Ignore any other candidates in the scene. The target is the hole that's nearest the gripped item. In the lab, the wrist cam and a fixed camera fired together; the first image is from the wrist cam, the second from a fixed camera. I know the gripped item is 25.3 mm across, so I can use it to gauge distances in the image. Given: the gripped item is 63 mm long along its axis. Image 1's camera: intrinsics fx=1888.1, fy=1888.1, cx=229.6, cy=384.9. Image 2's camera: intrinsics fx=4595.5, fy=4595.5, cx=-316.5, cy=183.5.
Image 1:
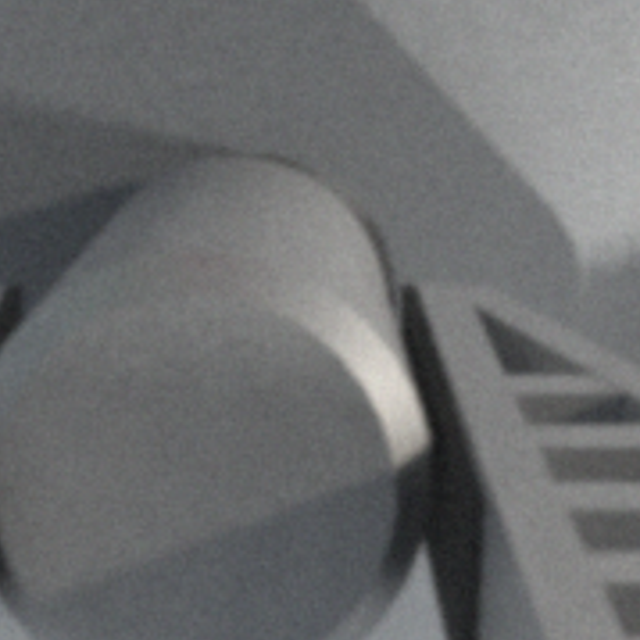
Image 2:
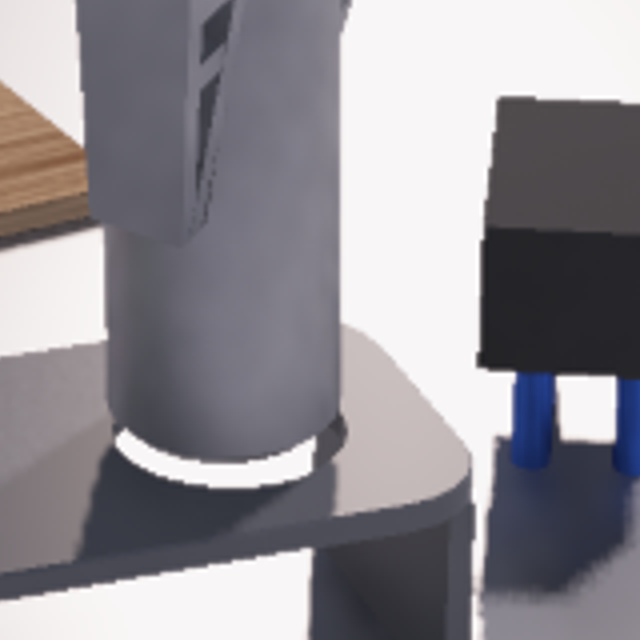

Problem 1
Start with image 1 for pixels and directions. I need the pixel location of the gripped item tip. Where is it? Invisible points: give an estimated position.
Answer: [234, 303]

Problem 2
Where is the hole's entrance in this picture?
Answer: [249, 301]

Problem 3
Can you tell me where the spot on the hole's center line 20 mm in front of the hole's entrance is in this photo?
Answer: [252, 343]

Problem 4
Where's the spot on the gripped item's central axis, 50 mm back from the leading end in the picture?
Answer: [205, 437]

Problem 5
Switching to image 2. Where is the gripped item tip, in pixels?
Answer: [223, 413]

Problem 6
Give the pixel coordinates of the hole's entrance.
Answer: [229, 428]

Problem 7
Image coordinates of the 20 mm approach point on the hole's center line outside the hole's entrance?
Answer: [231, 265]

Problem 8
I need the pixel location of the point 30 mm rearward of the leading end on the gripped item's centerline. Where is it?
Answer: [221, 169]

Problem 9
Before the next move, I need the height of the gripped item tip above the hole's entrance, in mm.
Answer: 2.4 mm

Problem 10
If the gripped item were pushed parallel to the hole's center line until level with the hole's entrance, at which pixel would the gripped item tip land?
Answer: [223, 433]

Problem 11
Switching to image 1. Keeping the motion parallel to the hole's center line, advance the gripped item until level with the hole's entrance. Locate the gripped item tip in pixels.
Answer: [234, 299]

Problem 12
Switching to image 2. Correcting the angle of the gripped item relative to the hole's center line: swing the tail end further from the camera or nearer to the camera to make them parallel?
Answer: further

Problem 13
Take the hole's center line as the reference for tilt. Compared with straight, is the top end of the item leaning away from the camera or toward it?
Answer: Toward

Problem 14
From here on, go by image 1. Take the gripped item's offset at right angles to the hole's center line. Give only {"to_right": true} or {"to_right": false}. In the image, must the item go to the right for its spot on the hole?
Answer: {"to_right": true}
